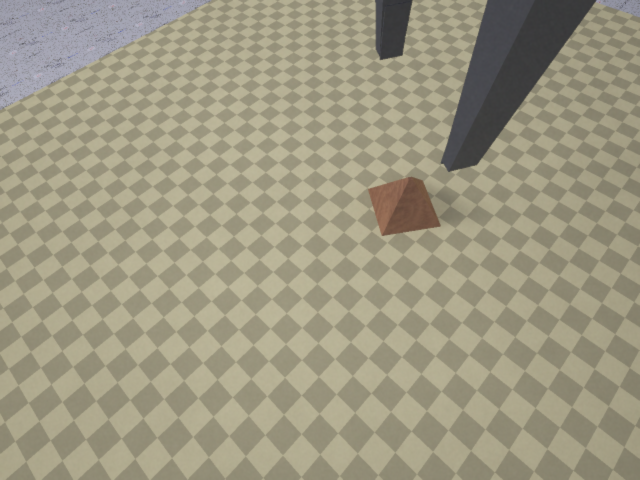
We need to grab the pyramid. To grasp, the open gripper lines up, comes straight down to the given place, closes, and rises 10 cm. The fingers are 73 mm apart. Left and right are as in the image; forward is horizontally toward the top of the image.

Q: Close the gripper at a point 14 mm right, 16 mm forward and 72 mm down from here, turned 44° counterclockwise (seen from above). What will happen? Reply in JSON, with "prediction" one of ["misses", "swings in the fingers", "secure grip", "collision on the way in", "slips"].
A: {"prediction": "slips"}
